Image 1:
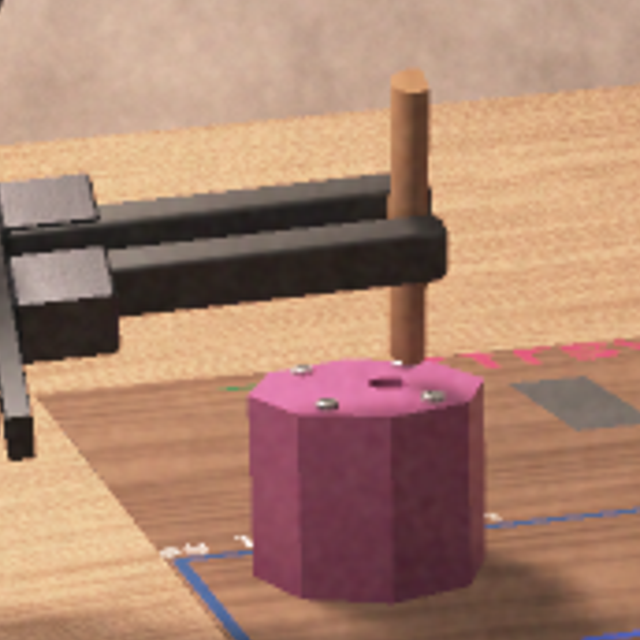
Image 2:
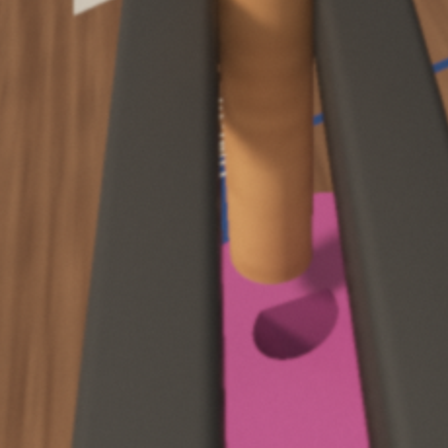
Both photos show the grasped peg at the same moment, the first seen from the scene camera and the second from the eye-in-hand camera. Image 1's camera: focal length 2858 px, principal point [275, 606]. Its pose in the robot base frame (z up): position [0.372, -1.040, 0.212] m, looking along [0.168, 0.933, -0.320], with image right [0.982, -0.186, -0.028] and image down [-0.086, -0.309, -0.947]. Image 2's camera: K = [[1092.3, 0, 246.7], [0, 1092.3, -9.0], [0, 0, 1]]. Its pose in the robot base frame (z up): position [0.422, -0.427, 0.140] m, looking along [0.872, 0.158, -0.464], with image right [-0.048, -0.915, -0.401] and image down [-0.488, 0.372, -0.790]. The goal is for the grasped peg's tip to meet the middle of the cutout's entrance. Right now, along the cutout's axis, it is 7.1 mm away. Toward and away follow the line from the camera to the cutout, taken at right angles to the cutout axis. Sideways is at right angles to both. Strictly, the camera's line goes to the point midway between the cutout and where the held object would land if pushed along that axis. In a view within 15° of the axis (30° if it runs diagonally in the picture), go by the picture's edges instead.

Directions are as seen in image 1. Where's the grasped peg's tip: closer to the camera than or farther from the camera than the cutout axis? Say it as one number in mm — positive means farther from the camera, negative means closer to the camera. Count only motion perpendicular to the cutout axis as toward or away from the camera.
0.8
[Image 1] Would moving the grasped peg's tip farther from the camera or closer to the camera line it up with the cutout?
closer
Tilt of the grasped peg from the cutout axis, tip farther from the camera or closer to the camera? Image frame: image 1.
farther
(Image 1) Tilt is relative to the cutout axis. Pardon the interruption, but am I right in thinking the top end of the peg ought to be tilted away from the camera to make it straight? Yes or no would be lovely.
Yes
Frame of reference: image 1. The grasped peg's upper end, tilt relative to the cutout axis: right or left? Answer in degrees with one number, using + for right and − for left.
1
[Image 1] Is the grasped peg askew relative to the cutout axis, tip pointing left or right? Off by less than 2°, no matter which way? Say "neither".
neither
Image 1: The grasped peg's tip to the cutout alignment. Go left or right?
left
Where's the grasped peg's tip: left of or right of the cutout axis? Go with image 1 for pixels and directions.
right
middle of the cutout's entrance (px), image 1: [391, 383]
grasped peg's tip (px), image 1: [410, 352]
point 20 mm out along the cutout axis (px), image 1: [389, 300]
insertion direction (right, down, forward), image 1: [0.03, 0.95, 0.32]
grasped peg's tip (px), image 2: [271, 252]
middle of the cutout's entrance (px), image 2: [295, 320]
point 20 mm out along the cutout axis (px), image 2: [227, 205]
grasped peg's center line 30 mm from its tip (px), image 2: [266, 53]
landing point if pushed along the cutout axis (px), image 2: [294, 291]
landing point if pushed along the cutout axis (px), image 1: [410, 381]
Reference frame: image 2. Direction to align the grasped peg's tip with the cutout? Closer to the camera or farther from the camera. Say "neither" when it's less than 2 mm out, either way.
closer
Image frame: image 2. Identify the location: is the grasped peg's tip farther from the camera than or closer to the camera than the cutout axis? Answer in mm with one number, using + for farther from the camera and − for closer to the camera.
4.5
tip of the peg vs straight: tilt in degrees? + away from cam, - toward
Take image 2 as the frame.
+11°
